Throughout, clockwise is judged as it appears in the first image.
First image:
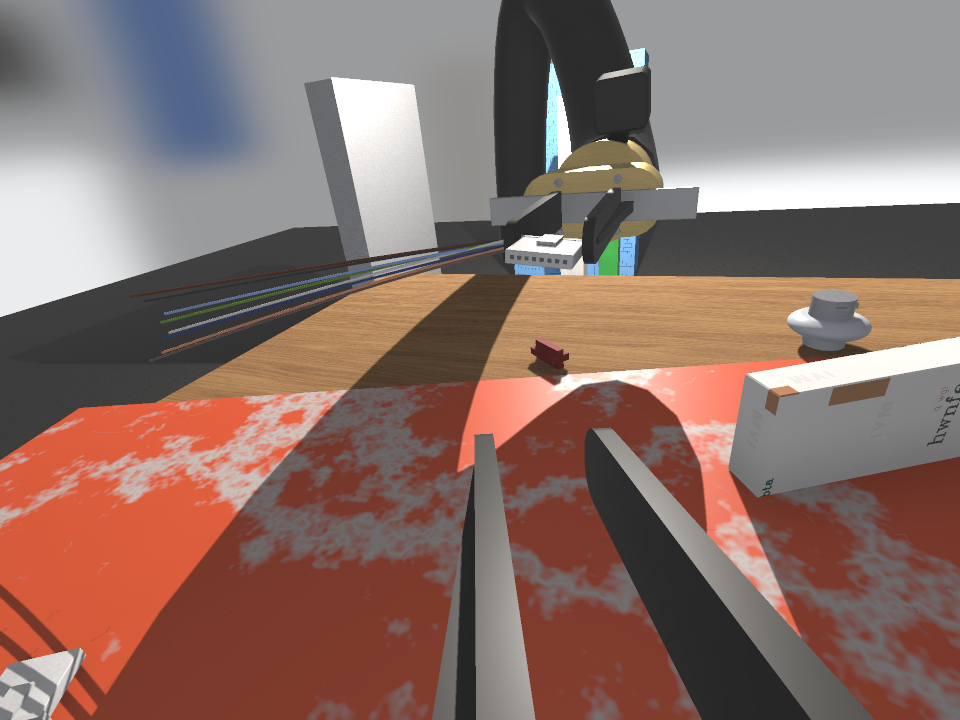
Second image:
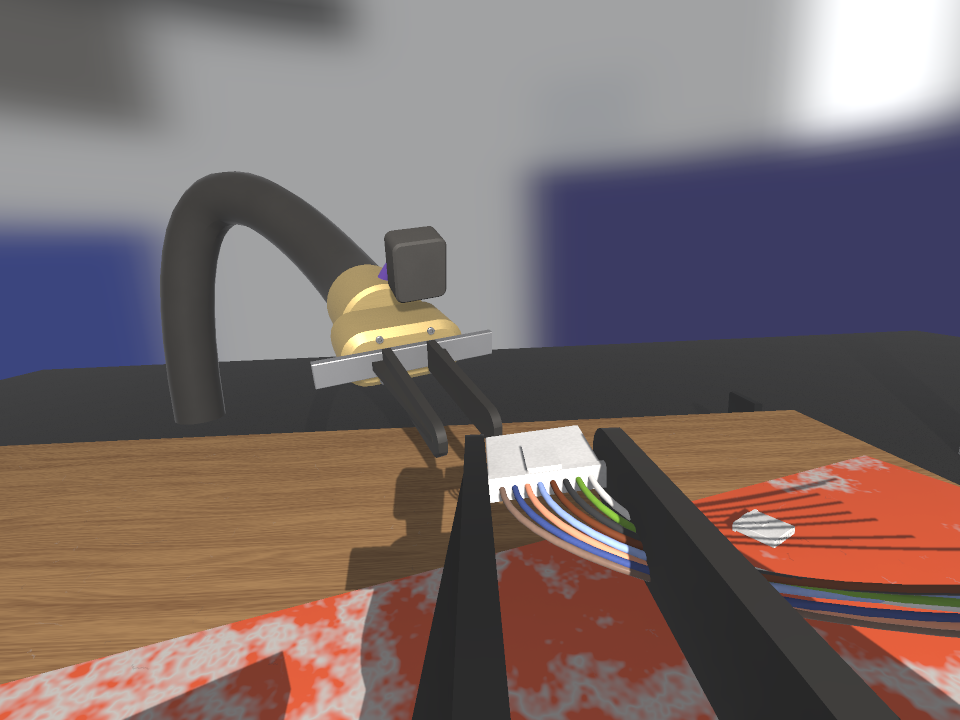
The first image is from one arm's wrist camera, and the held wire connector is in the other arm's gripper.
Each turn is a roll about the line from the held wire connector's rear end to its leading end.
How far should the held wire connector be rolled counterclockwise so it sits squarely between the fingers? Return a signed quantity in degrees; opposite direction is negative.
6
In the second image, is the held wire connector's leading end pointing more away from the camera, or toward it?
away
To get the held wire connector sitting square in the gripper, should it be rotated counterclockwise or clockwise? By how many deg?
counterclockwise, 6 degrees
